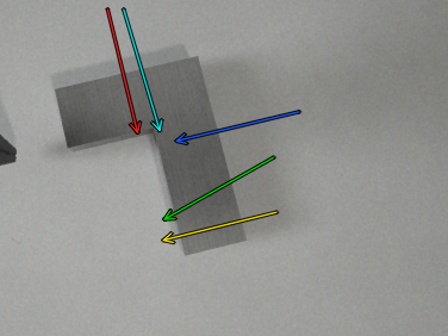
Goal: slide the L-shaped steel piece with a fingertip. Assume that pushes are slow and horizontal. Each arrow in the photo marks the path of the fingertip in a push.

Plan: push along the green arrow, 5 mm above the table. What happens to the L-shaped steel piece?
It slides, and turns clockwise by about 35° (seen from above).
